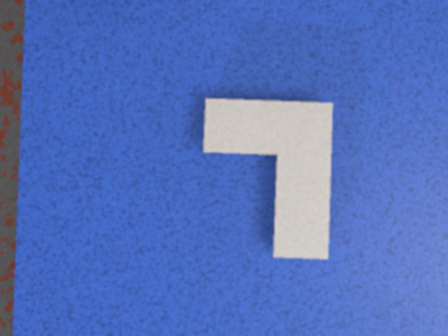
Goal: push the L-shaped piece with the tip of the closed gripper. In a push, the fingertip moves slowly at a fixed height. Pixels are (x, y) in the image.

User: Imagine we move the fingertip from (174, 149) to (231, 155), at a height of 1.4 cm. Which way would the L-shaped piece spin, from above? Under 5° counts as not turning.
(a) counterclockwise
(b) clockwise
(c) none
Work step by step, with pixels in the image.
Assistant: In the image, it goes mostly right.
The center of mass is at (283, 161).
The push's line passes through the center of mass.
Pushing right, through the center of mass, slides it with almost no turn.
Answer: c
